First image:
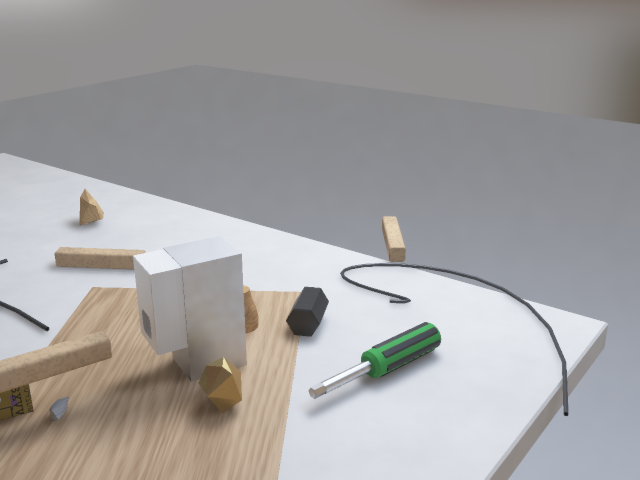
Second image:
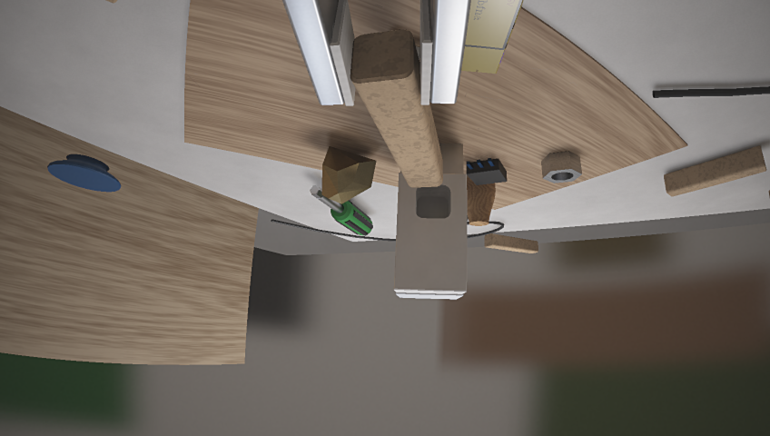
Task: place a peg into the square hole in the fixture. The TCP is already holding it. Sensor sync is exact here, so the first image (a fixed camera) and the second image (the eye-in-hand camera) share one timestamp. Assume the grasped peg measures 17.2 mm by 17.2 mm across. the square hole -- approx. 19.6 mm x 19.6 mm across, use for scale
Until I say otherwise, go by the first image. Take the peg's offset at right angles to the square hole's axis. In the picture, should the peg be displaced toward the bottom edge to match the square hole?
No
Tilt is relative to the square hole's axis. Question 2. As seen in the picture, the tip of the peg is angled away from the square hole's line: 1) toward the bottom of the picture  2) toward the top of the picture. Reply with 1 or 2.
2
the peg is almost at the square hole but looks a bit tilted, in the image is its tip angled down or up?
its tip is angled up.
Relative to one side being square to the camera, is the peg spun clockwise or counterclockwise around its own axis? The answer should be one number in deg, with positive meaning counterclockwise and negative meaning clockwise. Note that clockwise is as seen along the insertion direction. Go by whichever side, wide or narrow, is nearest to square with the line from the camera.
-29
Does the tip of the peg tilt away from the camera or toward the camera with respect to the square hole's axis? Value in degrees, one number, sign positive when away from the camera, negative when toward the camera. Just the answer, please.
7
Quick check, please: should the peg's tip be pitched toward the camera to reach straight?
Yes
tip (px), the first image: [107, 344]
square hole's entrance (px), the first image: [146, 324]
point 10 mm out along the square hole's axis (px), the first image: [133, 327]
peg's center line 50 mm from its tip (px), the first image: [38, 364]
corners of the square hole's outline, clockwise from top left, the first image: [141, 307], [149, 318], [152, 341], [143, 329]
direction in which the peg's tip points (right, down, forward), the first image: [0.79, -0.21, 0.57]
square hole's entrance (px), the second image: [433, 201]
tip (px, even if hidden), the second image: [425, 170]
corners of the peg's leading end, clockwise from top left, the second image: [409, 156], [440, 154], [441, 185], [409, 186]
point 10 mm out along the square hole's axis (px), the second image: [433, 195]
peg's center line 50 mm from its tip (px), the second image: [407, 123]
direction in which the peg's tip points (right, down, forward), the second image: [0.22, 0.23, 0.95]
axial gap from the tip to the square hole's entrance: 32.3 mm
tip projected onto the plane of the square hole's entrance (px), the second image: [424, 192]
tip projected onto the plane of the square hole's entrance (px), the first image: [149, 332]
